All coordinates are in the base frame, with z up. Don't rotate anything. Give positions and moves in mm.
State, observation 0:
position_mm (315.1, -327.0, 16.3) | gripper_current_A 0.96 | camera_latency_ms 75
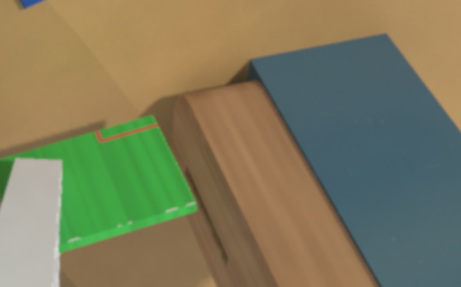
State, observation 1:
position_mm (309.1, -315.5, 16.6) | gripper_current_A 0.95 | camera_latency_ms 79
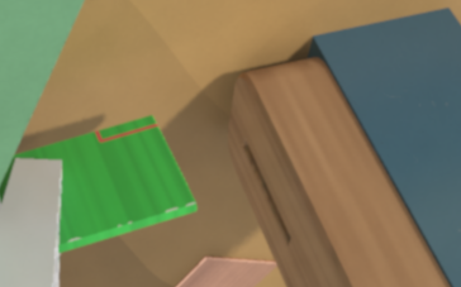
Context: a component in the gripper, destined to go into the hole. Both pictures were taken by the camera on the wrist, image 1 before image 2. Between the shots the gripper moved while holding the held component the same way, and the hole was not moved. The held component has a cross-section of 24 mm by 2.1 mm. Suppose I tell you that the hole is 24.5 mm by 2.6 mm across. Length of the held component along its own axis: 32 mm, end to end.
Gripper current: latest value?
0.95 A
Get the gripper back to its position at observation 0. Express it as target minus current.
(6.0, -11.5, -0.3)
